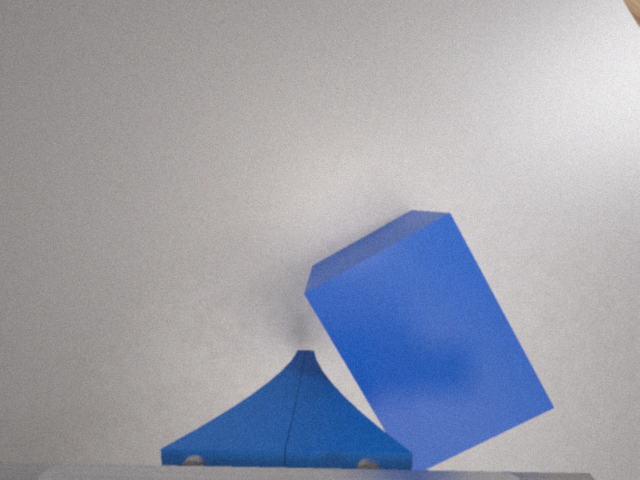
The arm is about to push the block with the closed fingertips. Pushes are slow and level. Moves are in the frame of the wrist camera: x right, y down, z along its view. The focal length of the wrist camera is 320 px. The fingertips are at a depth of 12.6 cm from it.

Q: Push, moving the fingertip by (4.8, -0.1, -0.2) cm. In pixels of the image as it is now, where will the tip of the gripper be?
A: (429, 364)

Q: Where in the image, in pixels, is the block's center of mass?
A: (411, 324)

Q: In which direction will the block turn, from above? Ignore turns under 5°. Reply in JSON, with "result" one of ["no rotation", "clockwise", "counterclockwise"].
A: {"result": "counterclockwise"}
